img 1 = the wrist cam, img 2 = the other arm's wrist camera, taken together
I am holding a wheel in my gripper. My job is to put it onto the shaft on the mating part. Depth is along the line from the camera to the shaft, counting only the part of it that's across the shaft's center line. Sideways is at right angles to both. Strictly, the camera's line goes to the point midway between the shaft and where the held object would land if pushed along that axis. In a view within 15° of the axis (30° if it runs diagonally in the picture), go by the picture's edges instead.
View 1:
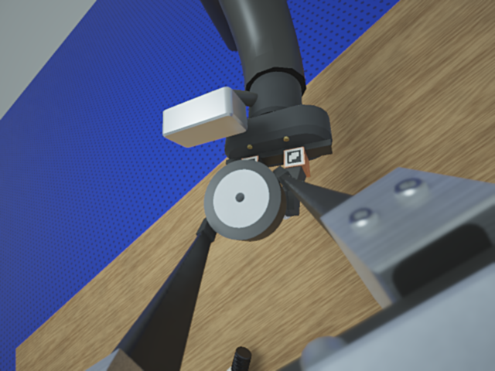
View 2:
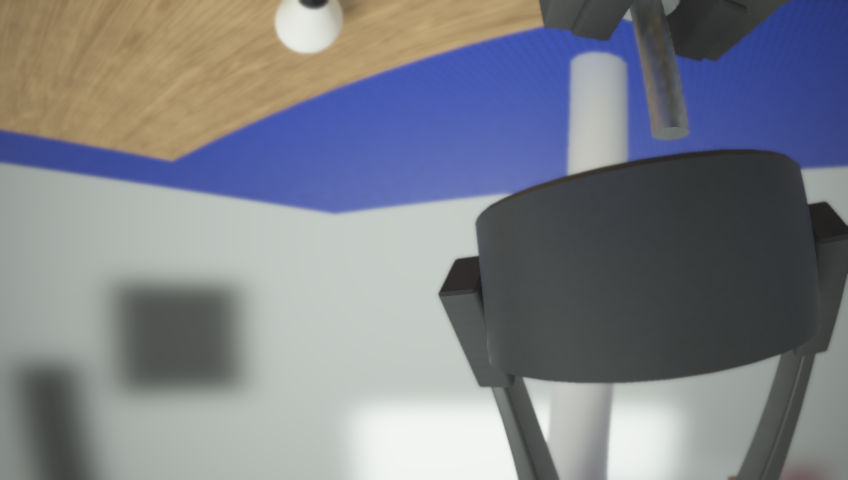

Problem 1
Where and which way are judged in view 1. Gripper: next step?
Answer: Tilt the wheel's tail end 5.0° toward the bottom of the picture and 4.3° further from the camera, pivoting on its leading end. Move the wheel 4.9 mm toward the top of the picture and 3.7 mm nearer to the camera. Then push it straight on.
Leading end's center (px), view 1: (250, 204)
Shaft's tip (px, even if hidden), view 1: (263, 202)
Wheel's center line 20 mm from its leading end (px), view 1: (240, 197)
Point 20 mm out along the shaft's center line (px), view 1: (252, 197)
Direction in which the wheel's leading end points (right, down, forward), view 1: [0.33, 0.31, 0.89]
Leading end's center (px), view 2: (638, 199)
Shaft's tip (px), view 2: (670, 133)
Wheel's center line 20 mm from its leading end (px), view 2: (654, 332)
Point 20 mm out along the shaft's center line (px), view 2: (680, 264)
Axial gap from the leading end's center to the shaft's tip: 10.1 mm
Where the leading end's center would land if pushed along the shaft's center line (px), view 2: (633, 135)
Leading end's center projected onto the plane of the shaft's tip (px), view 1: (256, 206)
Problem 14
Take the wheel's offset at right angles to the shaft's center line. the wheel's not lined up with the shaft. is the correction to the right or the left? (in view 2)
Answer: to the right
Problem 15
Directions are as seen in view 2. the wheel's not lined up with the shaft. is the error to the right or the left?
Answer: to the left
